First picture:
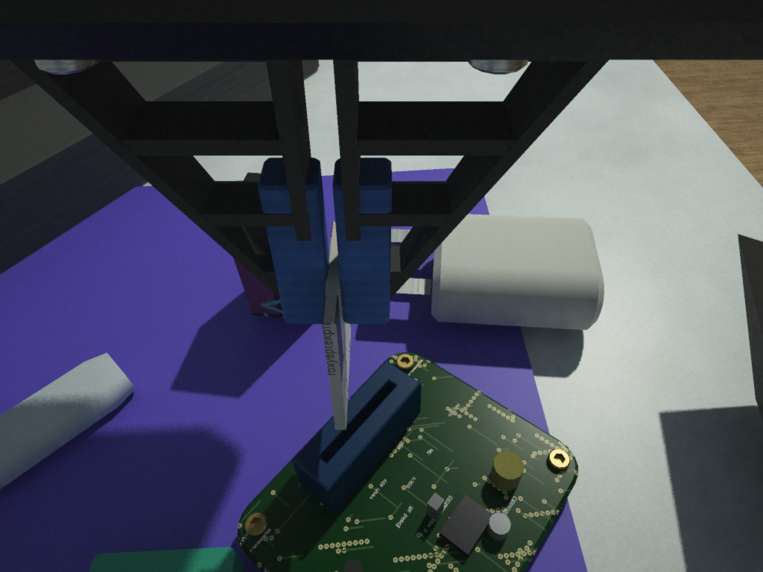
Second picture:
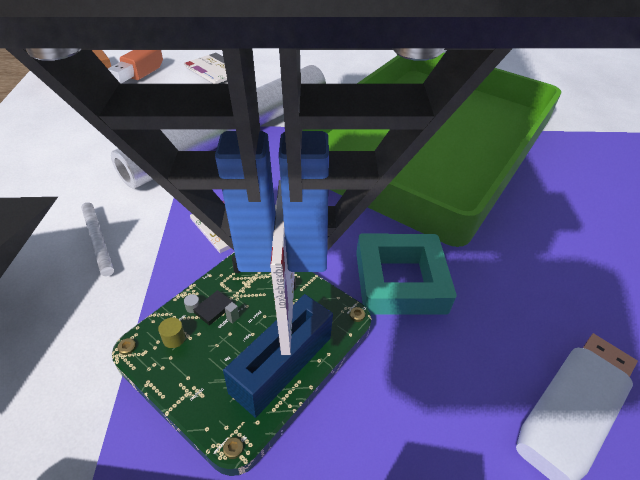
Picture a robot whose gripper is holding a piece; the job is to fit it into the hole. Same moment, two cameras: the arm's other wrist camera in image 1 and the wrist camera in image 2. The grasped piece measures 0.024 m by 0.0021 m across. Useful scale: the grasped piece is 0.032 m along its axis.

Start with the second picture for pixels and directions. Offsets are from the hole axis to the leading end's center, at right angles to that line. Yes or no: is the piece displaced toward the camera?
Yes

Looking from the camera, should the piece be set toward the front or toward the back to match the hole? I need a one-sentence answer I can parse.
It should be set toward the back.

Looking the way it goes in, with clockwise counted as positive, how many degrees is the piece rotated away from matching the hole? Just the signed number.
-39

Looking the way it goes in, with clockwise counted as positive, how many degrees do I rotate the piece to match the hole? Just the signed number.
+39

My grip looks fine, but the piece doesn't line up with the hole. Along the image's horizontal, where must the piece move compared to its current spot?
To the left of it.

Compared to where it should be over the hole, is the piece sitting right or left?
right

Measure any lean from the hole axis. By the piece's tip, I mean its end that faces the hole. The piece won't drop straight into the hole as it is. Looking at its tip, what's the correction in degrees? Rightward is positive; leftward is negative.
-2°

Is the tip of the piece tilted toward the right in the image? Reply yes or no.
yes
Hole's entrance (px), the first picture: (359, 419)
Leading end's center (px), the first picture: (343, 377)
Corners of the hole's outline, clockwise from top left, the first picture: (388, 379), (396, 385), (326, 463), (318, 456)
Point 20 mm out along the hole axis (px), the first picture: (351, 369)
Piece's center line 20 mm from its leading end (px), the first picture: (338, 314)
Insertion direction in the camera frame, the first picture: [0.04, 0.68, 0.73]
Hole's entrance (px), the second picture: (281, 339)
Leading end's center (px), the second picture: (288, 311)
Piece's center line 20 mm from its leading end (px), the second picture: (283, 258)
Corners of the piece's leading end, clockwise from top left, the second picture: (286, 274), (294, 274), (290, 355), (281, 355)
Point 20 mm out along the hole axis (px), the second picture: (279, 293)
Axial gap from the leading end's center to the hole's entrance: 14.8 mm
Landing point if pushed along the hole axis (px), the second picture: (288, 343)
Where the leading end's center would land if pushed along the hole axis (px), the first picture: (349, 413)

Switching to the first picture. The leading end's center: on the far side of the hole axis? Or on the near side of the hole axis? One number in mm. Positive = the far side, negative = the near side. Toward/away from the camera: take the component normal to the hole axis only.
1.8

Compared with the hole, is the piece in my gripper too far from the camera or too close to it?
It's too far from the camera.
